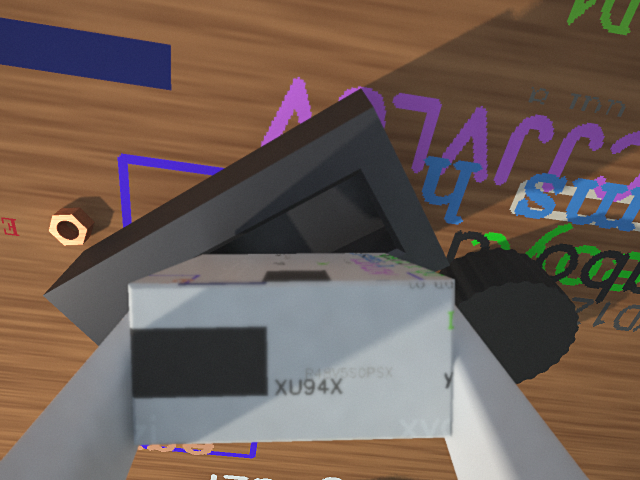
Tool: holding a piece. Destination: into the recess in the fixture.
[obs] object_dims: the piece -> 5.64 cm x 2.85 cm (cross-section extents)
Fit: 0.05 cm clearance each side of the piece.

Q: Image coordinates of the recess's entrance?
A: (299, 255)
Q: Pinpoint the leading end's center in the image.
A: (294, 298)
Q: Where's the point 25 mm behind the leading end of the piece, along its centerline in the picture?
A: (294, 317)
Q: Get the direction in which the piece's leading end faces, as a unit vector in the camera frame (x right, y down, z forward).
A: [-0.03, -0.06, 1.00]
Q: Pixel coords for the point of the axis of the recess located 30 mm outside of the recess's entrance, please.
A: (297, 314)
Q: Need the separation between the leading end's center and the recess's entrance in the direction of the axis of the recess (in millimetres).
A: 11.3
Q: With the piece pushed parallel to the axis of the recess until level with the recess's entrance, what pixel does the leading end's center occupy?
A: (295, 278)
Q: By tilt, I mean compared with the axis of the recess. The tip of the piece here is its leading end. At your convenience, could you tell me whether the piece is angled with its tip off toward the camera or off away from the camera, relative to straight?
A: Away
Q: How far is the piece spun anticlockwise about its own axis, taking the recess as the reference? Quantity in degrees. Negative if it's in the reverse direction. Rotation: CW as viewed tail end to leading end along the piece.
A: -30.0
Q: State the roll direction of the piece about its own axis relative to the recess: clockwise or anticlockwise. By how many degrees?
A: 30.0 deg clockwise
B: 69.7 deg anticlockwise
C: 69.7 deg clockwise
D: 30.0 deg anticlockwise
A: A
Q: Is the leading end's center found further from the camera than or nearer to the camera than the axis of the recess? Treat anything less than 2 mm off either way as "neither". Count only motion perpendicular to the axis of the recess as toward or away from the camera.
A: Further
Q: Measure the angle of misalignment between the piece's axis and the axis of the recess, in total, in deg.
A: 26.1
